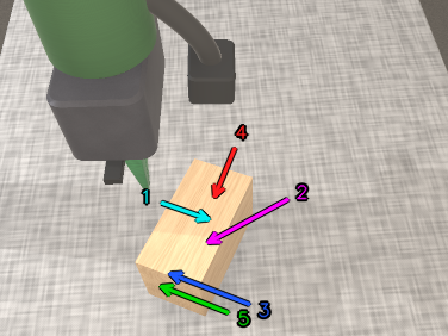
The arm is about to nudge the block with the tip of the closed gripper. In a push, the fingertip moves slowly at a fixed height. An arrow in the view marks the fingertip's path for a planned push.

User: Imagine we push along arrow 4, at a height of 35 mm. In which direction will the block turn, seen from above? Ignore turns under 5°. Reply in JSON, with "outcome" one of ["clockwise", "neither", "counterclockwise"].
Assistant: {"outcome": "neither"}
